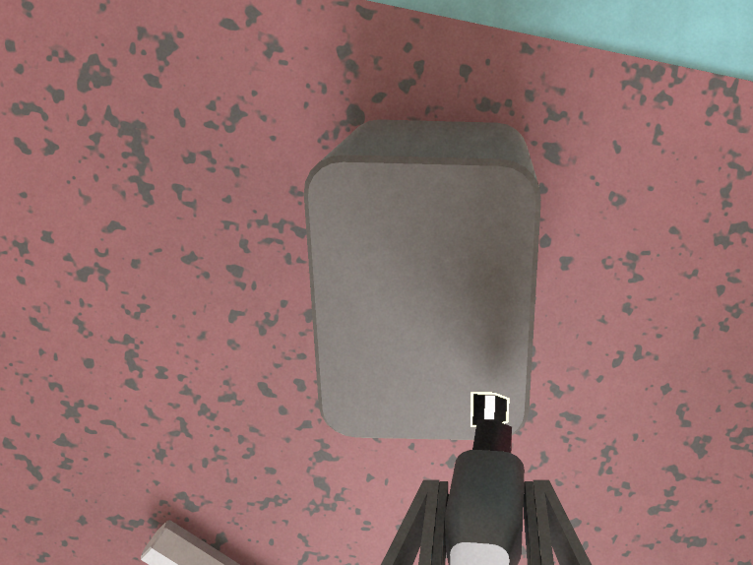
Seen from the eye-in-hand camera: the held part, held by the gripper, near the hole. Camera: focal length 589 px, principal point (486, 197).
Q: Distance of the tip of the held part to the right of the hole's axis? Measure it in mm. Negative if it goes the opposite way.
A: 1.0

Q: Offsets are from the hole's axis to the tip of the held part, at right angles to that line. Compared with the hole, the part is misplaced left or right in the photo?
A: Right

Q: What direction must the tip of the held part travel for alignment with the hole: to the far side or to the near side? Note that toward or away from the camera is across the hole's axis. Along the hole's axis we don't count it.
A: Far side

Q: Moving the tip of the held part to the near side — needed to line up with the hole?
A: No

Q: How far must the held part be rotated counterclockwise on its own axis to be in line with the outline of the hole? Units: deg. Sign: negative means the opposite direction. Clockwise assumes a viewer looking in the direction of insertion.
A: -2

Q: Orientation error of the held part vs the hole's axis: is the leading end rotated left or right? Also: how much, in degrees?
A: Right, 5°

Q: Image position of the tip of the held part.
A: (494, 435)

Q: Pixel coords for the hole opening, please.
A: (489, 409)

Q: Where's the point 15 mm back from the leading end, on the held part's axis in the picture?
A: (488, 491)

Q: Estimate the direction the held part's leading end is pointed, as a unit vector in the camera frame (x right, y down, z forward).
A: [0.09, -0.31, 0.95]

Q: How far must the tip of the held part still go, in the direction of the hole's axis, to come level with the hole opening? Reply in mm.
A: 11.2 mm

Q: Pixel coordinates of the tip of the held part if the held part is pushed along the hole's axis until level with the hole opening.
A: (493, 402)
